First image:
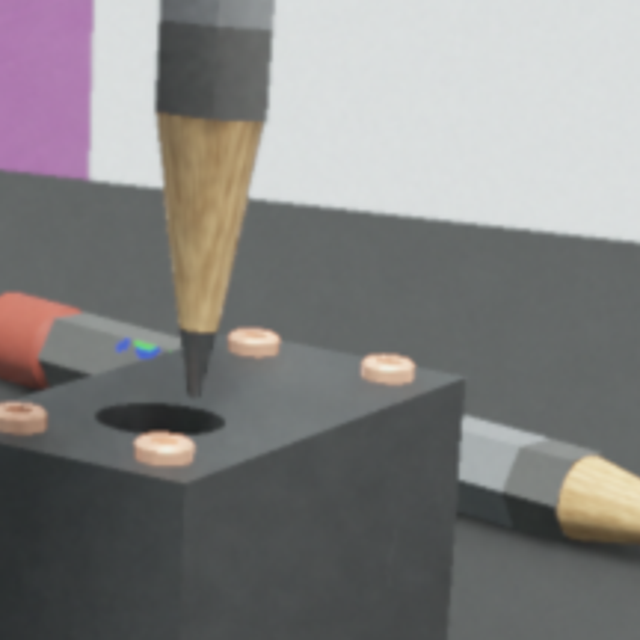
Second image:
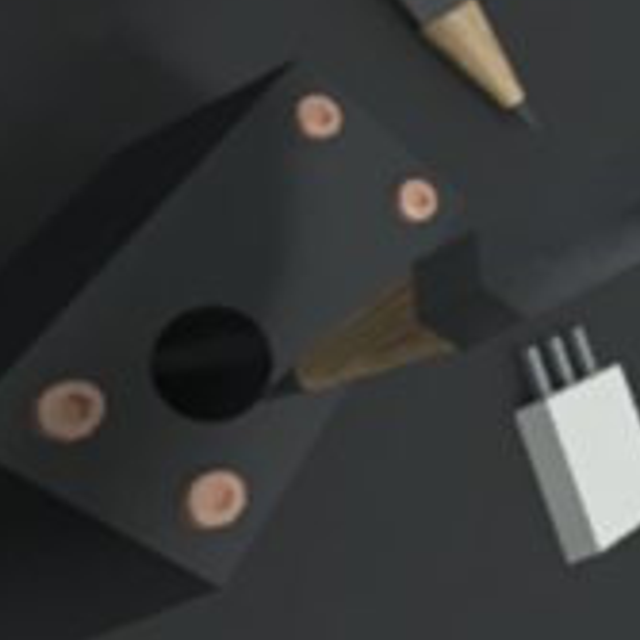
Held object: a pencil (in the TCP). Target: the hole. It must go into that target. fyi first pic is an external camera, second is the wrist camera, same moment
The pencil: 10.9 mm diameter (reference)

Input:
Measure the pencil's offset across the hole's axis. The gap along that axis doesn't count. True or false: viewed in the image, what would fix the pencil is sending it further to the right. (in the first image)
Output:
False
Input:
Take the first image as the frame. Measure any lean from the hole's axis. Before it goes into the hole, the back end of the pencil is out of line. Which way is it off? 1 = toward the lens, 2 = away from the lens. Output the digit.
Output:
2
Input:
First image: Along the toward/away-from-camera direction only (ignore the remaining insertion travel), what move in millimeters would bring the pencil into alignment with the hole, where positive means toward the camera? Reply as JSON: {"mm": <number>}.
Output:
{"mm": -4.1}
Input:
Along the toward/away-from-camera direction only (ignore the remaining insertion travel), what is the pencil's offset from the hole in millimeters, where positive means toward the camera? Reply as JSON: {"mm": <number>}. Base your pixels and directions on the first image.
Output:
{"mm": 4.1}
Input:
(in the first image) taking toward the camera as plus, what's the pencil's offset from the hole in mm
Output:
+4.1 mm
